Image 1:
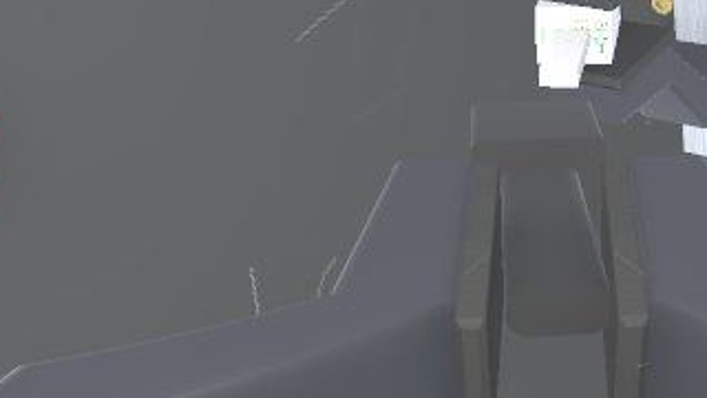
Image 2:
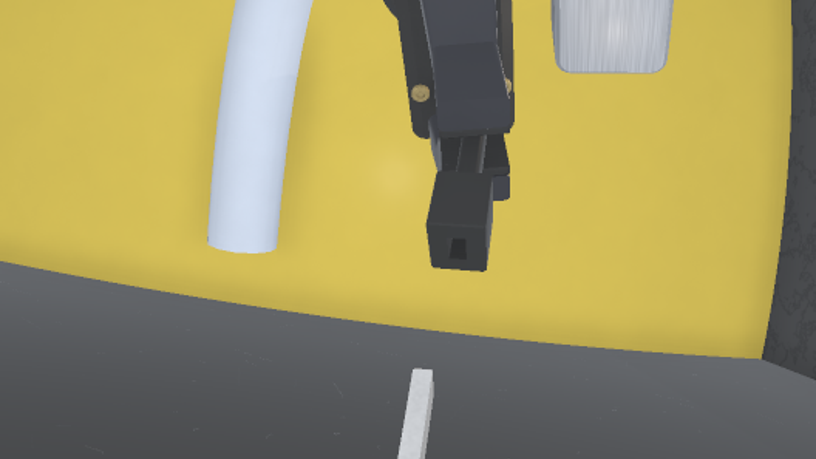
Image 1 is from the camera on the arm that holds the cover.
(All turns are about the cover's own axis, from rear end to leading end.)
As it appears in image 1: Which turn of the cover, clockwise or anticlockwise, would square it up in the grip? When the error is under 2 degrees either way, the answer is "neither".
neither
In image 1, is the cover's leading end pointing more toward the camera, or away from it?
away
